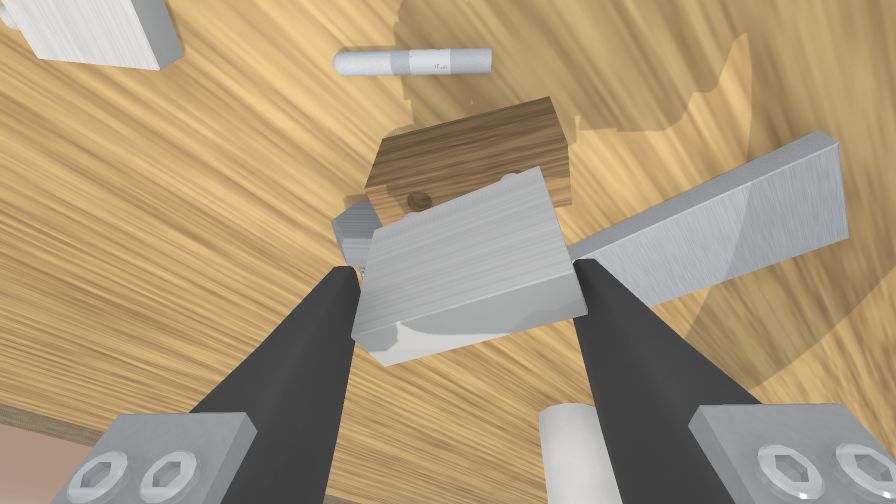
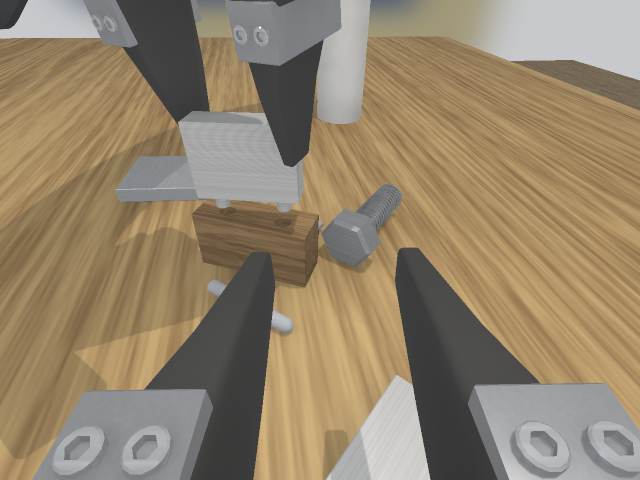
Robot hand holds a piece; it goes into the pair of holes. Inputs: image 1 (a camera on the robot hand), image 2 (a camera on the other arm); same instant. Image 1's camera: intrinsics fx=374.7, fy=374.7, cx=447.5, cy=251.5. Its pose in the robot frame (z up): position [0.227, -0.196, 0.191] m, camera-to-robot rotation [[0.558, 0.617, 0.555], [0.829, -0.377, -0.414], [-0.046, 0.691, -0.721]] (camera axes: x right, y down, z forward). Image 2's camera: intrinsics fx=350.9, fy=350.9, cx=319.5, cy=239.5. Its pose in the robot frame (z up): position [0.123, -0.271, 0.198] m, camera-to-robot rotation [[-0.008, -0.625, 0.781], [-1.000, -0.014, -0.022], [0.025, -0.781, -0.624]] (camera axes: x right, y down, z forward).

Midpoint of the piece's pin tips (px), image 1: [460, 202]
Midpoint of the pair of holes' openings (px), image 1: [466, 193]
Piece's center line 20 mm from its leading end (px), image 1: [462, 242]
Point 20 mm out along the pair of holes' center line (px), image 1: [465, 230]
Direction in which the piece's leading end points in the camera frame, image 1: [0.01, -0.68, 0.73]
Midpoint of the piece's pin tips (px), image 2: [253, 207]
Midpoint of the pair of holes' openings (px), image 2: [254, 215]
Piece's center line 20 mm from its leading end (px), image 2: [248, 174]
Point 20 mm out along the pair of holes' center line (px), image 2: [251, 185]
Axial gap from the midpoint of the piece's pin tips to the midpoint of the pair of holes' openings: 7.5 mm
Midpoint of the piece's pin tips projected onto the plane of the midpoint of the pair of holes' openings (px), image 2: [255, 218]
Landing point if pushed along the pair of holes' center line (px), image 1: [461, 189]

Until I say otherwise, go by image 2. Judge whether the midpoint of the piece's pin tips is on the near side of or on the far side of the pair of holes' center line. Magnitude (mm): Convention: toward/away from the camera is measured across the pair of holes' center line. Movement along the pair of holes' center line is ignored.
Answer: 2.5 mm to the near side

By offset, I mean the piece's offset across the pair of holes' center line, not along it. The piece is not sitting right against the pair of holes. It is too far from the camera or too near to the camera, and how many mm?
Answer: Too near to the camera, by 2.5 mm.

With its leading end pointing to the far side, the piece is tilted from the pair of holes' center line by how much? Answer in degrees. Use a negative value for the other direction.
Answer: -1

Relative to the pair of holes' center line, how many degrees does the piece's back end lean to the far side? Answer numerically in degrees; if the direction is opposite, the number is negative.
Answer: 1

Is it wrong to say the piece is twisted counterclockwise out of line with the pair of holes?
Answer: No

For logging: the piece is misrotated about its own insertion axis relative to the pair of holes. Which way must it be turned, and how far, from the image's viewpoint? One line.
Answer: clockwise 10 degrees

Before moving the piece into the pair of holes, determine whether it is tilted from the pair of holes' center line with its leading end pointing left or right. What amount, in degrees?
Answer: 2° right

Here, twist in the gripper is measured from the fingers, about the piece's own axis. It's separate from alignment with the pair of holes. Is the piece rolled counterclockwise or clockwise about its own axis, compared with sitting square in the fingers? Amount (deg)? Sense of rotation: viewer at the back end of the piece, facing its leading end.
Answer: 23° counterclockwise

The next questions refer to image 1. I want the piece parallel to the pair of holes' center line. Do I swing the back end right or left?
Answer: Left

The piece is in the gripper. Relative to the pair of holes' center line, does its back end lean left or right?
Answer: Right
